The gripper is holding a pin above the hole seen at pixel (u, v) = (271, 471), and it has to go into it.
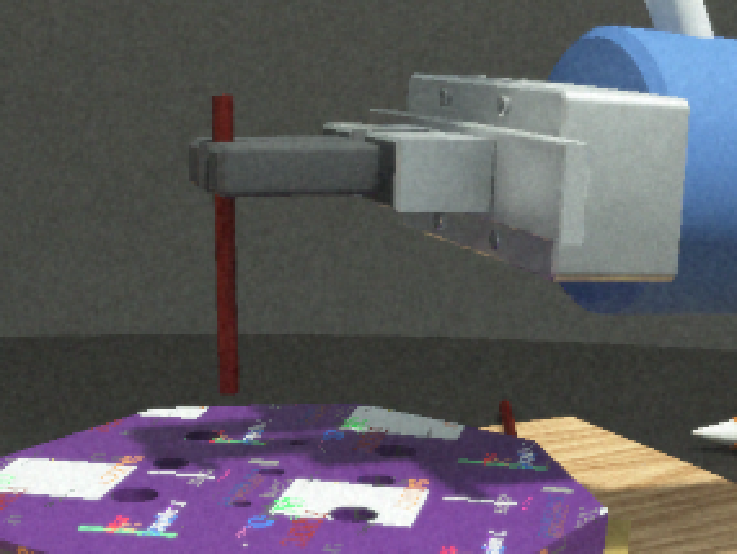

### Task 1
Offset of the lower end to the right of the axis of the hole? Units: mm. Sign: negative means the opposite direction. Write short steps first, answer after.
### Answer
Lower end at (229, 392), hole at (271, 471)
Gap along the axis ≈ 20.5 mm
Pushed straight in, it lands at (229, 475)
Its miss has a component of 42.1 px to the left
Scale that way ≈ 4.15 px/mm
Offset = 42.1 / 4.15 = 10.1 mm
Final answer: -10.1

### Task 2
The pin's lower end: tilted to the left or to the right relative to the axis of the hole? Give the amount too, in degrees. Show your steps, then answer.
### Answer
Lower end at (229, 392)
50 mm back along its center line: (224, 181)
If it were straight, that would be at (230, 181)
The difference has a component of 6.9 px to the left
At about 4.42 px/mm, that's 6.9 / 4.42 = 1.6 mm
Its rear end leans asin(1.6 / 50) = 2° that way, so its lower end points to the right
Final answer: Right, 2°

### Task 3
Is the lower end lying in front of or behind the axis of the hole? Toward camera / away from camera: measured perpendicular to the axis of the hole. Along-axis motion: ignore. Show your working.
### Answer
Lower end at (229, 392), hole at (271, 471)
Gap along the axis ≈ 20.5 mm
Pushed straight in, it lands at (229, 475)
Its miss has a component of 4.1 px toward the viewer
Scale that way ≈ 1.23 px/mm
Offset = 4.1 / 1.23 = 3.3 mm
Final answer: In front

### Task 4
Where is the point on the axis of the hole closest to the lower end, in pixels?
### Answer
(272, 389)

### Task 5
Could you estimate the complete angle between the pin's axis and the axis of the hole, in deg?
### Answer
3°
